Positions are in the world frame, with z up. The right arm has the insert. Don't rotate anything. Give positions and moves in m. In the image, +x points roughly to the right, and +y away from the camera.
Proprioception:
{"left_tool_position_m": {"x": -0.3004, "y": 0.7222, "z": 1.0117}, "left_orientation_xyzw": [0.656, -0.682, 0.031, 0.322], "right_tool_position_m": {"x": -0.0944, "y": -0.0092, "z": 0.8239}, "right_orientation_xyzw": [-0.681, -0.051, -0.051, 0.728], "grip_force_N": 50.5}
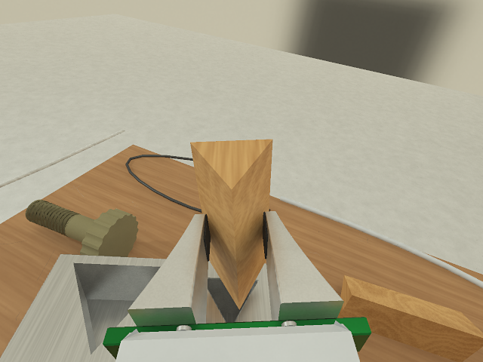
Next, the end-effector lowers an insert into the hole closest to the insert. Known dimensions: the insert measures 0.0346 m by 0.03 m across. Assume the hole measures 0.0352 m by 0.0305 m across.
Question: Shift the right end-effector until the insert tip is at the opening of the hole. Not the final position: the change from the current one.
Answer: {"x": -0.0036, "y": -0.0029, "z": -0.0148}
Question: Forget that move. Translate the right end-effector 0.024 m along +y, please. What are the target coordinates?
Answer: {"x": -0.0944, "y": 0.0148, "z": 0.8239}
